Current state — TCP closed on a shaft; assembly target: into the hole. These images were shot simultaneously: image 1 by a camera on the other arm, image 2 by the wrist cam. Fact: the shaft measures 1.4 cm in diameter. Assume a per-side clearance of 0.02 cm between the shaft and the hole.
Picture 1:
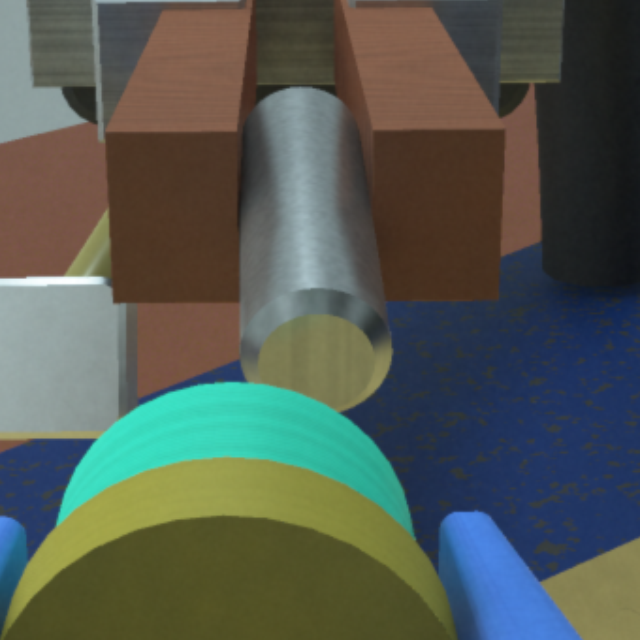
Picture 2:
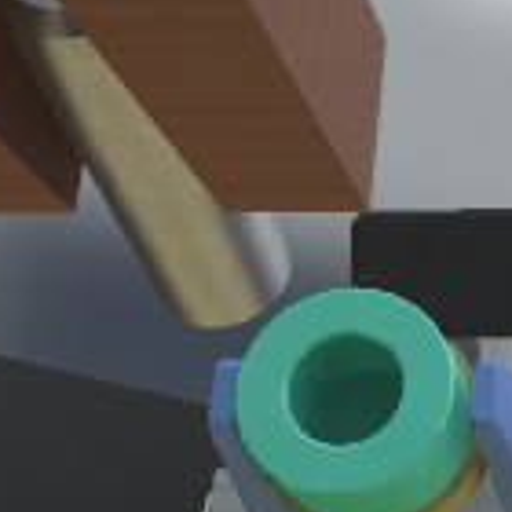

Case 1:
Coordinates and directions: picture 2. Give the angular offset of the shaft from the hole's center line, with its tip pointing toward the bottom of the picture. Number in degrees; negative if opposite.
+12
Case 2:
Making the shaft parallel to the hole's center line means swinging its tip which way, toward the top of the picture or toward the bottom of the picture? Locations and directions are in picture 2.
up
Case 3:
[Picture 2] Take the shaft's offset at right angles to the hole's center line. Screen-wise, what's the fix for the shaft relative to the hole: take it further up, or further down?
Take it further down on the screen.
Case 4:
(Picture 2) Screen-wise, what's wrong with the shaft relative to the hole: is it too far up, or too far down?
It's too far up on the screen.
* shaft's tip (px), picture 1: (316, 363)
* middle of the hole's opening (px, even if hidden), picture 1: (235, 543)
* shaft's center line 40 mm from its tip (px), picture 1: (302, 167)
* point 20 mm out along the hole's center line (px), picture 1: (239, 433)
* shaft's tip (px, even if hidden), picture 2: (228, 280)
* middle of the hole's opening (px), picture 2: (343, 388)
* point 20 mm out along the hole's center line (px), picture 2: (301, 334)
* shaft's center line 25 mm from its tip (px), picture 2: (158, 137)
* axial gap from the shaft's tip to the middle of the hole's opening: 25.2 mm
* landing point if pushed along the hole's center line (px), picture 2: (290, 354)
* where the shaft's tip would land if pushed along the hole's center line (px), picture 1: (327, 489)
